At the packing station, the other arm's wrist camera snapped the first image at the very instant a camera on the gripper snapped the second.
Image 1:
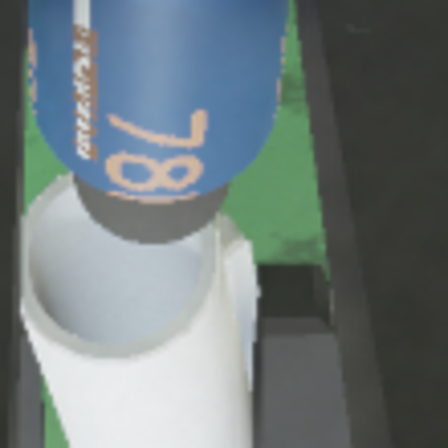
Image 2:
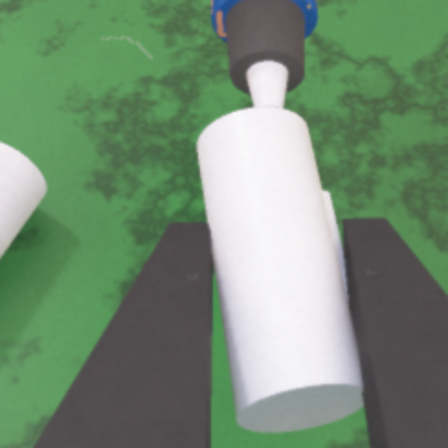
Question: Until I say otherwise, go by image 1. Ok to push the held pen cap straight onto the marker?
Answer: No. Swing the held pen cap's back end 7° left and 3° toward the camera, pivoting on its leading end. Move the held pen cap 3 mm right and 1 mm away from the camera. Then push it straight on.
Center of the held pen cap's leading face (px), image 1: x=114, y=256
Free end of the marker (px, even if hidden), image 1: x=149, y=219
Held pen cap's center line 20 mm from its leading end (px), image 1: x=145, y=362
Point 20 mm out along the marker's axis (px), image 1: x=145, y=344
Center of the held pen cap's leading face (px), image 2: x=252, y=137
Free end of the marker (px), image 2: x=269, y=113
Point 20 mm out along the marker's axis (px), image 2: x=274, y=236
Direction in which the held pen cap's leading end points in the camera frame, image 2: [-0.16, -0.76, 0.63]
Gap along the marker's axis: 5 mm
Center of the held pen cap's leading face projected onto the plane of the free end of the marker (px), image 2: x=251, y=111
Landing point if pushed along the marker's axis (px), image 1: x=115, y=225
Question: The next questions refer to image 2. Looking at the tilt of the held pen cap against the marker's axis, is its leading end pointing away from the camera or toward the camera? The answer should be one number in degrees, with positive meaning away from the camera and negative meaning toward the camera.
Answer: -3
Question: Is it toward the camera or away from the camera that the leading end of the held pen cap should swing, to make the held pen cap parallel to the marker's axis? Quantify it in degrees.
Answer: 3° away
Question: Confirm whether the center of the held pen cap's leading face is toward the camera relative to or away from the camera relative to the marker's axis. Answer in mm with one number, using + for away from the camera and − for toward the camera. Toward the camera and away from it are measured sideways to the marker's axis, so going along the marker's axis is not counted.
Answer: -1
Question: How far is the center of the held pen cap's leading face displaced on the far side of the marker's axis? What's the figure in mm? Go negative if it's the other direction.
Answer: -1
